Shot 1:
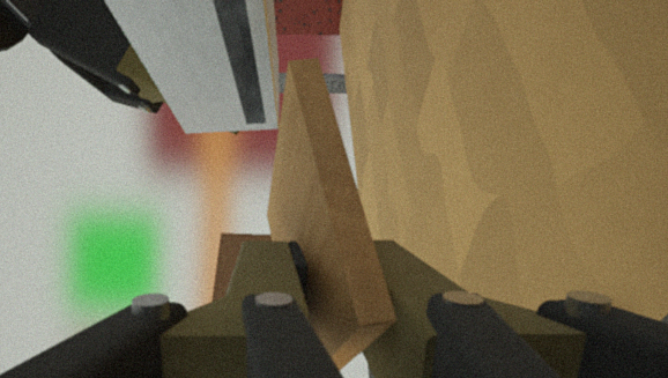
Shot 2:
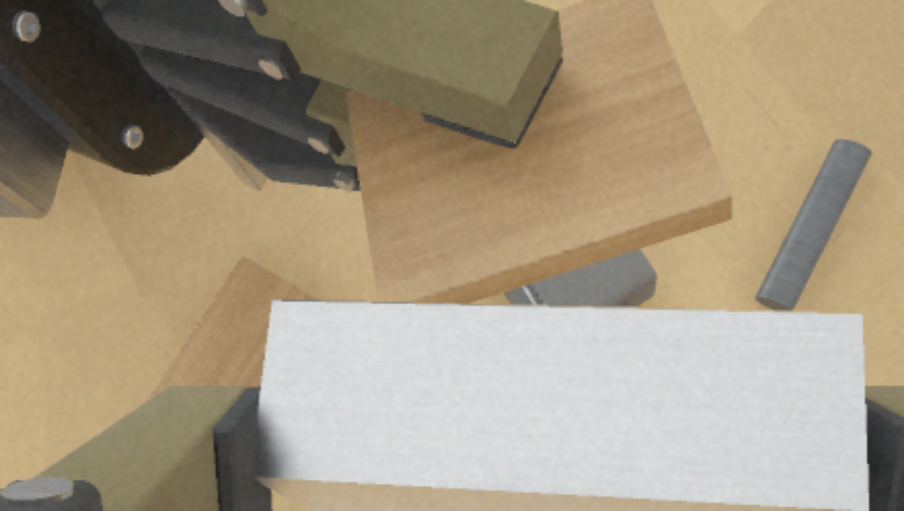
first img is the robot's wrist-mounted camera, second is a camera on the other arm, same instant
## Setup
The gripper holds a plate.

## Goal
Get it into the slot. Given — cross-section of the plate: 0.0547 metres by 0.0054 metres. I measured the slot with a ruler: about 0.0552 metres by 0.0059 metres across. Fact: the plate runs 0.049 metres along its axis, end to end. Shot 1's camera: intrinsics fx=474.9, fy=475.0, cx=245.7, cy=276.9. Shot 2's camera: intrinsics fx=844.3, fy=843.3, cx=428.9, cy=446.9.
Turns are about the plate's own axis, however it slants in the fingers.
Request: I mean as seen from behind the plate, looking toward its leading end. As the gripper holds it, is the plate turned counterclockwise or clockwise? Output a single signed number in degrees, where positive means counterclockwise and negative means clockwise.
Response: -3
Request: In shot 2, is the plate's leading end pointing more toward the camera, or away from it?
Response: Toward
